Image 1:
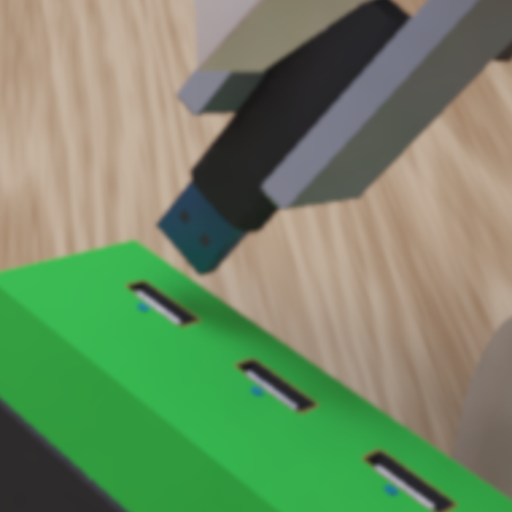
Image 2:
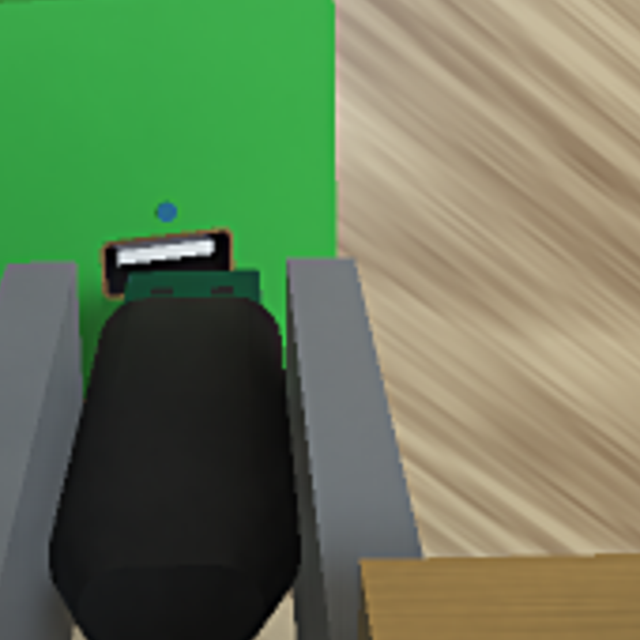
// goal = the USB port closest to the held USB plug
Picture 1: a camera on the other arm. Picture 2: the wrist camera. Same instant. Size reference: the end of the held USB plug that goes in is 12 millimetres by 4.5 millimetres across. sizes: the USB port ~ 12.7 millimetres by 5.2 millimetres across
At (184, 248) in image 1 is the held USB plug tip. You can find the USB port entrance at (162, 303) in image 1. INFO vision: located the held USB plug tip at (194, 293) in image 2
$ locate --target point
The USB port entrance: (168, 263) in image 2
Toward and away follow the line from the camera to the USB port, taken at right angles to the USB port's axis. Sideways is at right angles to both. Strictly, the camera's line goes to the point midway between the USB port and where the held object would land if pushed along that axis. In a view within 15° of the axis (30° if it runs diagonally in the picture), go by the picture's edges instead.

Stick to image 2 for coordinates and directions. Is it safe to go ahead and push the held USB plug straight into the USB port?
No. Tilt the held USB plug's tail end 17 degrees right, pivoting on its leading end. Move the held USB plug 1.0 mm down in the image. Then guide it straight in.
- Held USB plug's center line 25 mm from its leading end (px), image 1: (271, 143)
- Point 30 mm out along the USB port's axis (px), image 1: (225, 152)
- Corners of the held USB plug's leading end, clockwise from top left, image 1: (154, 224), (170, 221), (215, 273), (198, 277)
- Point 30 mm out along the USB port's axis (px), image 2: (260, 379)
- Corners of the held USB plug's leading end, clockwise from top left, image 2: (128, 271), (259, 268), (260, 314), (130, 317)
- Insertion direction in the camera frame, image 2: [-0.31, -0.25, 0.92]
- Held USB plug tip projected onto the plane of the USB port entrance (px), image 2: (163, 254)
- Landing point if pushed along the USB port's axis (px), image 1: (160, 305)
